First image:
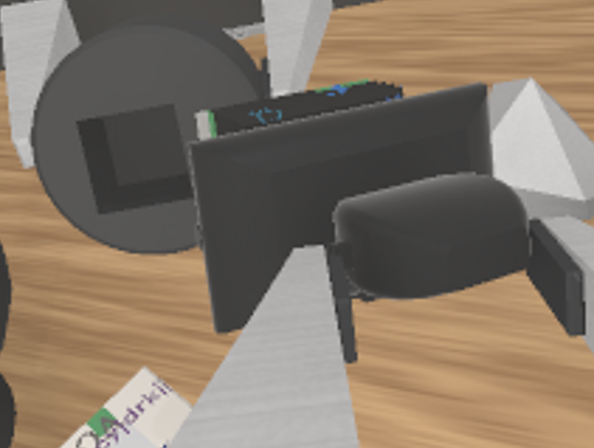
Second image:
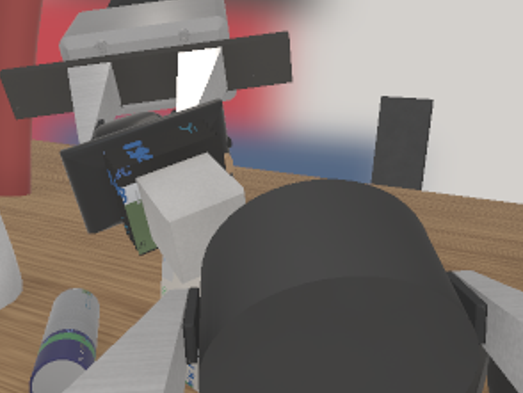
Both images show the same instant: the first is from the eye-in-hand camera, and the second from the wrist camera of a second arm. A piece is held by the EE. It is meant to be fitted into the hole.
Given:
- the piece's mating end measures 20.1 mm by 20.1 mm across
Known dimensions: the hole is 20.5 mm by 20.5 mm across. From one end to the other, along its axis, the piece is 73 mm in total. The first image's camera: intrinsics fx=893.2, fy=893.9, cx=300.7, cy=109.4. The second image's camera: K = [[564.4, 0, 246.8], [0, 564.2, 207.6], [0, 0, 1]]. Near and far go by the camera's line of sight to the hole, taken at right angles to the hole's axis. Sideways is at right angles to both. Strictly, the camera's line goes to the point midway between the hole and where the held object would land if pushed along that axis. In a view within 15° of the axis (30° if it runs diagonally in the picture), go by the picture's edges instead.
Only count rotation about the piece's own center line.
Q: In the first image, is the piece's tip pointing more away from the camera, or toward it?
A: Away
